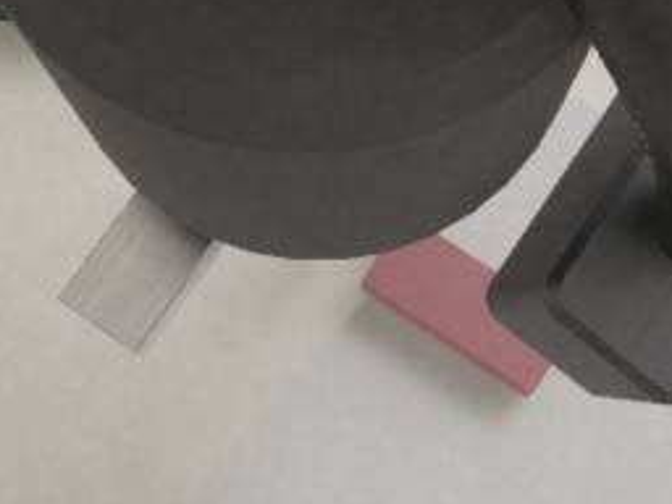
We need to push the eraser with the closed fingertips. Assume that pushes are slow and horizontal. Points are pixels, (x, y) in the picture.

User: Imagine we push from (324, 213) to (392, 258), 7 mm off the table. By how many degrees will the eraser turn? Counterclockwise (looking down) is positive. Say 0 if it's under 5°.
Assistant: 0
